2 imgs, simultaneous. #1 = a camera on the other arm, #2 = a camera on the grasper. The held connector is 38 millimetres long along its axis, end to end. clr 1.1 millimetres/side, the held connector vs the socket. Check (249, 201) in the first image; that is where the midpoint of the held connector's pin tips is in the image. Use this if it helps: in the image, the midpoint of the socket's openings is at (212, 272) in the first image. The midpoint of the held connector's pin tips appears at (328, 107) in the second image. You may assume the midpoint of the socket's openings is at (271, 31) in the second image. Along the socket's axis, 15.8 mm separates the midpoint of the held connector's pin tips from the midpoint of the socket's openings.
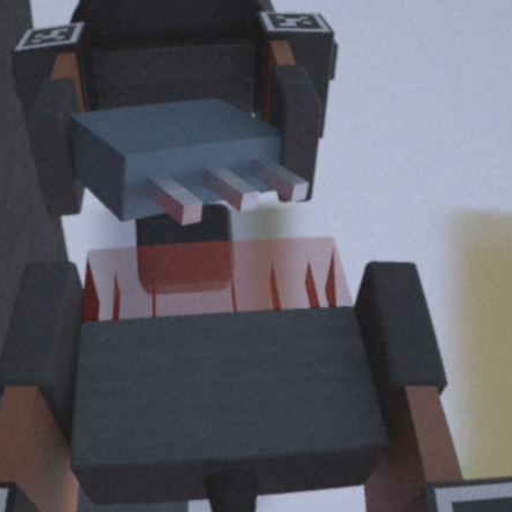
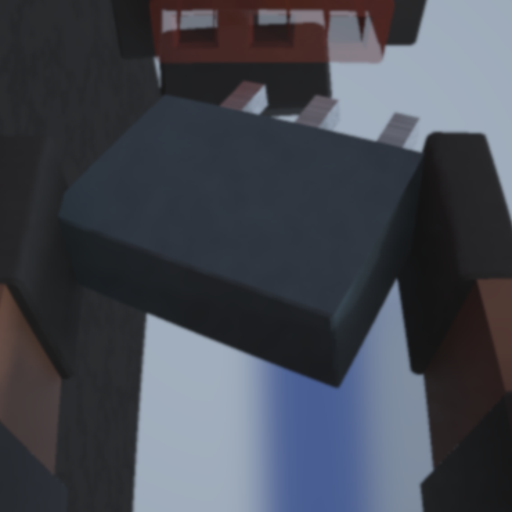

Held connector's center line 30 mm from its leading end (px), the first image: (164, 143)
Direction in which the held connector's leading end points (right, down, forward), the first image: [0.57, 0.59, -0.57]
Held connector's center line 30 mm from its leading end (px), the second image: (219, 249)
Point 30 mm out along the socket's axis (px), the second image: (279, 185)
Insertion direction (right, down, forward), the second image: [-0.03, -0.85, 0.52]
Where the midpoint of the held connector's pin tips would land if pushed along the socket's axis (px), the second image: (319, 35)
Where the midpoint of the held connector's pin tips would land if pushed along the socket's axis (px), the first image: (260, 266)
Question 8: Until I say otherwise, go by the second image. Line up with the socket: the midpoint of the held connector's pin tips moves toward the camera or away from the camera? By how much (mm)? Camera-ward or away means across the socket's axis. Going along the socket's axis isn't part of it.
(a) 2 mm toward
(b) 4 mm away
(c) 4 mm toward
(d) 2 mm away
a
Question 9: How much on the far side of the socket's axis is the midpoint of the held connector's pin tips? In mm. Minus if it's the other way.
2
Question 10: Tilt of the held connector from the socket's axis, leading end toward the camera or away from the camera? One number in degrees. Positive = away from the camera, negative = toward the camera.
13
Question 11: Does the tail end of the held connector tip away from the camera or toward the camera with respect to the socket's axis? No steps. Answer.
Toward
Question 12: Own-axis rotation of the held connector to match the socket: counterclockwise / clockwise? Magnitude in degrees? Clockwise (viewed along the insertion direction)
Clockwise, 12°
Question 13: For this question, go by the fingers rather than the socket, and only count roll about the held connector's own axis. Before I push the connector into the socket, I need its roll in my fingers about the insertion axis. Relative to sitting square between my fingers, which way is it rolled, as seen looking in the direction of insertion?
Counterclockwise
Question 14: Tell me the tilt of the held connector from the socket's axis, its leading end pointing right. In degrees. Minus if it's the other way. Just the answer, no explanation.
29
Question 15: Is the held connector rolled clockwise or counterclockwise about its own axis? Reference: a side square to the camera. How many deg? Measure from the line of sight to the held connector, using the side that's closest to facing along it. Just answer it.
Counterclockwise, 33°
